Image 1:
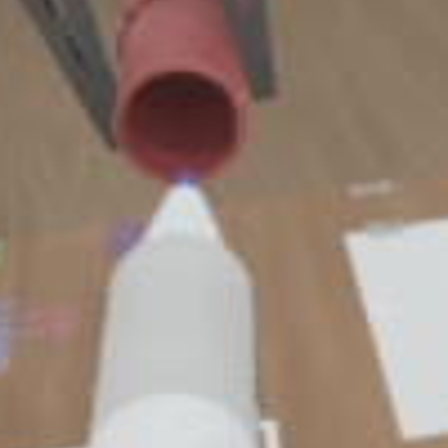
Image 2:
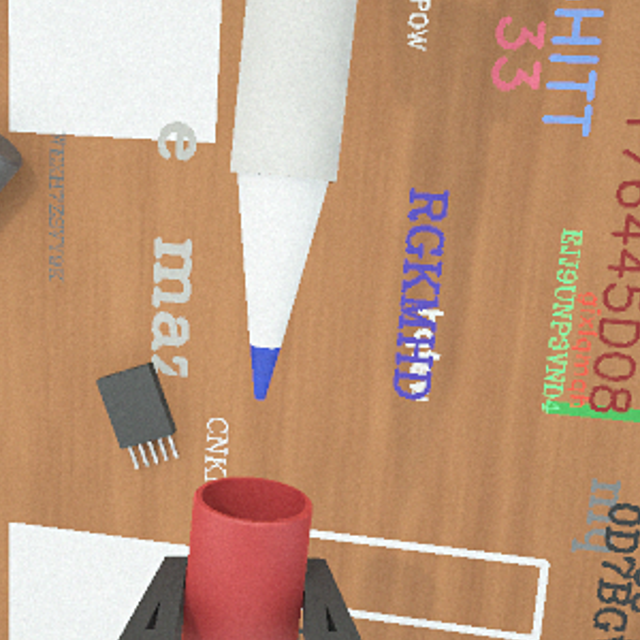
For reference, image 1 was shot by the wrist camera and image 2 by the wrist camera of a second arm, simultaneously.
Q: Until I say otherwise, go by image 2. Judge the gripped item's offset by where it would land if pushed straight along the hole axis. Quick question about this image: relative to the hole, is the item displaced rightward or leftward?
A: It's displaced leftward.
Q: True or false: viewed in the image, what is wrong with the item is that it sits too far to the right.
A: False
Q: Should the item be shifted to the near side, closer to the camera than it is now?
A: Yes
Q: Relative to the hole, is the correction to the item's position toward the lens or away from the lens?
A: Toward the lens
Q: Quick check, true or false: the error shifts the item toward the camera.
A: False
